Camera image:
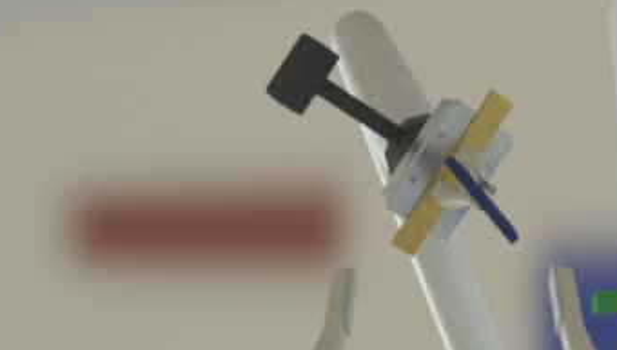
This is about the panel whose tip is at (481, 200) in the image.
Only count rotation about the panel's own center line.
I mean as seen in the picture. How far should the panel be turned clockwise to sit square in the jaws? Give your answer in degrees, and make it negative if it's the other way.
-17
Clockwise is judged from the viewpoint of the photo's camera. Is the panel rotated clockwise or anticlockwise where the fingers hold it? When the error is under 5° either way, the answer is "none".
Clockwise
